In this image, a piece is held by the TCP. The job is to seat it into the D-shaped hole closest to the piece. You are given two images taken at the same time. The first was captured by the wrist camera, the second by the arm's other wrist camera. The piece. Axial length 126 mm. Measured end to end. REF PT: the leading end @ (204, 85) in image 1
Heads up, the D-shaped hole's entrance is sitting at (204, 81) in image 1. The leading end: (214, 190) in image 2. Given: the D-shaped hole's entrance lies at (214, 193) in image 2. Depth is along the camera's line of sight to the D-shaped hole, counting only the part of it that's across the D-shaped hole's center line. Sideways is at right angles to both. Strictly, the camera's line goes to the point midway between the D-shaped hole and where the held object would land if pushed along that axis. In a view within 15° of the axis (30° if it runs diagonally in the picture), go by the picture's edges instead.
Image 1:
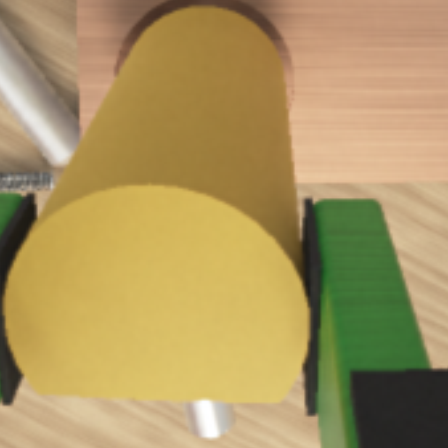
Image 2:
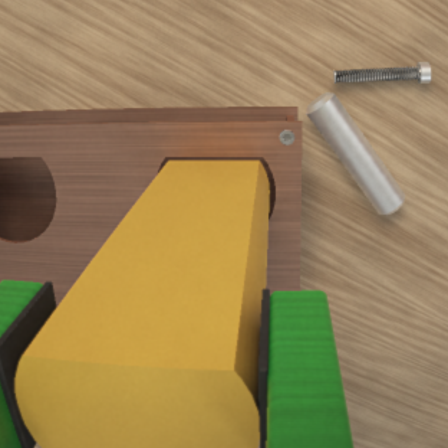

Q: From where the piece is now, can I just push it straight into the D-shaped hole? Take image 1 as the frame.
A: Yes. It's lined up and straight, so slide it straight in.
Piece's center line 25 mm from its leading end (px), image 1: (198, 113)
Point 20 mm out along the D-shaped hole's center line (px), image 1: (199, 103)
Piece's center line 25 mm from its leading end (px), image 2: (206, 213)
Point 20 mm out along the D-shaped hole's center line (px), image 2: (208, 211)
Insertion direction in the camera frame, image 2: [0.00, -0.25, 0.97]
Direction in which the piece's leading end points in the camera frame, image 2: [0.00, -0.25, 0.97]
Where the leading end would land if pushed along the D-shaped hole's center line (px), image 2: (214, 190)
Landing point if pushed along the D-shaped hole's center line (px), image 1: (204, 85)
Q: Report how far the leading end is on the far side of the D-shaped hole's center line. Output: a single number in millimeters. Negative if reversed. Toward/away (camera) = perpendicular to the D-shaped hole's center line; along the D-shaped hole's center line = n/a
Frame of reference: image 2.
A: -1
